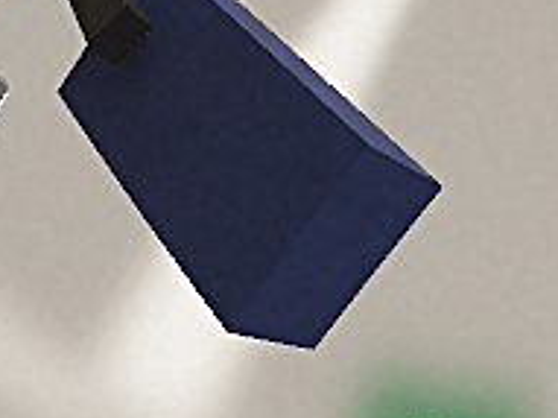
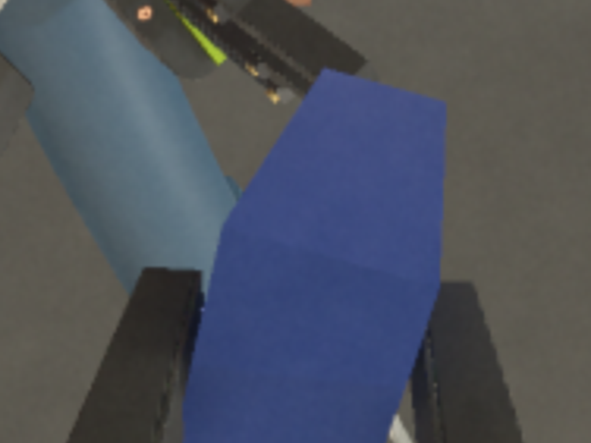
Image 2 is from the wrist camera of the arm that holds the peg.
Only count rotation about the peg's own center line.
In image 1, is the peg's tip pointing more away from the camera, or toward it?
toward

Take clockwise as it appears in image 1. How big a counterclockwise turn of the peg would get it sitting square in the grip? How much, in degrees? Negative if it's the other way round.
-11

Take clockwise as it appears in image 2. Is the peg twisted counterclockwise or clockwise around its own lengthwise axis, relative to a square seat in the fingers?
clockwise

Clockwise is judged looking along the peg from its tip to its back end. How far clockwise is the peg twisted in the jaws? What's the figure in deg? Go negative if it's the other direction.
-11

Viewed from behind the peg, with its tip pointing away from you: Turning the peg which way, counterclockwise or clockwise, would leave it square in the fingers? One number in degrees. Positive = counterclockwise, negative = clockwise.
11
